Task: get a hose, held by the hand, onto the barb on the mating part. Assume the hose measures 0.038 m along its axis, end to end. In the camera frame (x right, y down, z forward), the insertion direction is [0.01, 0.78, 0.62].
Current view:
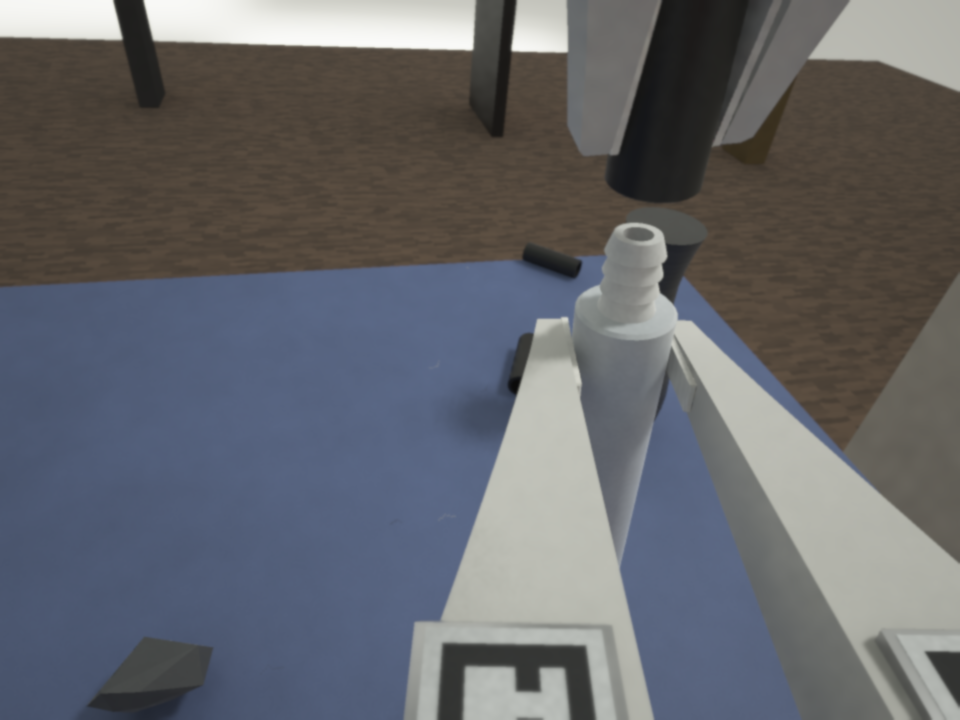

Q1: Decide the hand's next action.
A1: Tilt the hose's rear end 3° away from the camera, pivoting on its leading end. Move the hose 0.7 mm left and 1.2 mm away from the camera. Then push it straight on.
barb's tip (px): x=638, y=234
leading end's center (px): x=652, y=182
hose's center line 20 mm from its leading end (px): x=683, y=21
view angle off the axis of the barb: 64°
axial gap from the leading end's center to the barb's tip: 8.6 mm
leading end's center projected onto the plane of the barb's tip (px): x=642, y=238
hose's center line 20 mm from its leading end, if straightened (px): x=680, y=20
